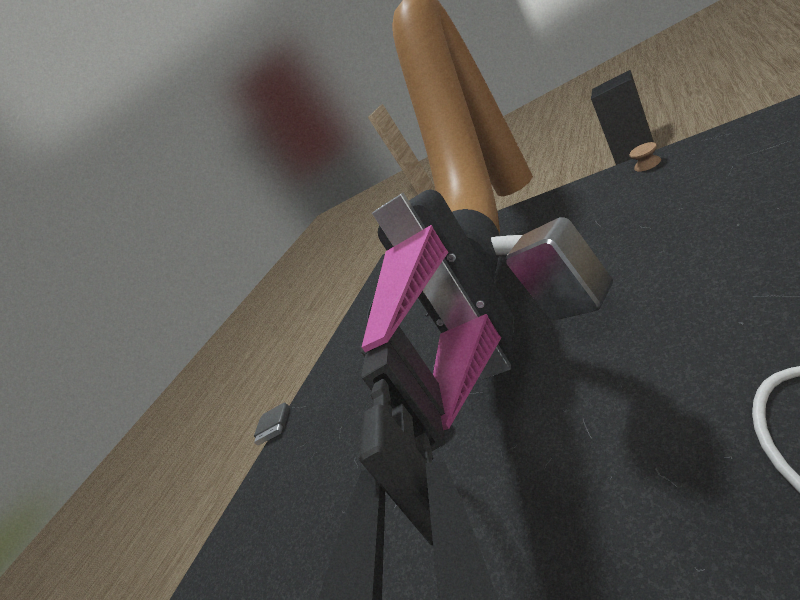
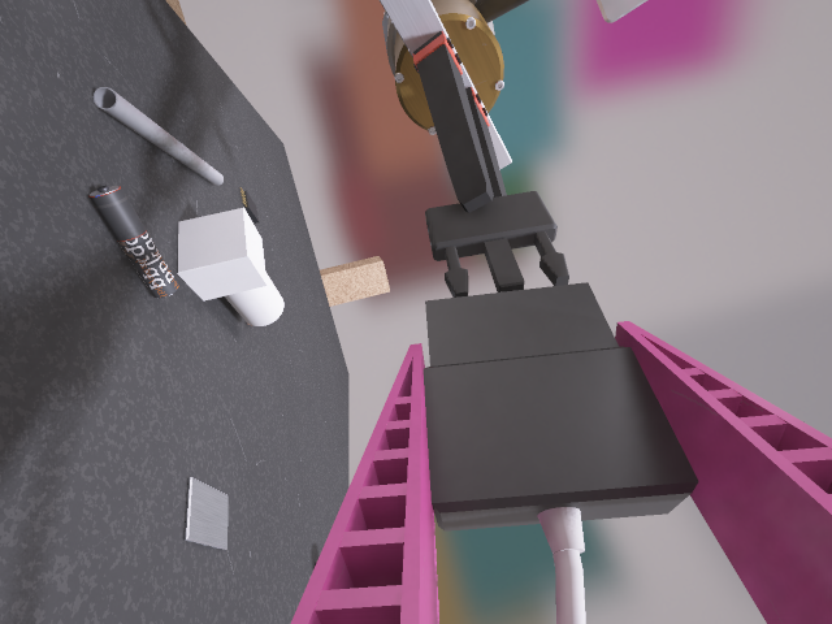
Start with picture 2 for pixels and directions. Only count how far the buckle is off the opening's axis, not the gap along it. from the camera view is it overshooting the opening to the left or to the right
to the right
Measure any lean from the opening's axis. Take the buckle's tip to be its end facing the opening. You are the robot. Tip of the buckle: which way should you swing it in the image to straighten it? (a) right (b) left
b
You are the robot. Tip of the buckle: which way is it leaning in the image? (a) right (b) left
a
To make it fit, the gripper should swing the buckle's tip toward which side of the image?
Left
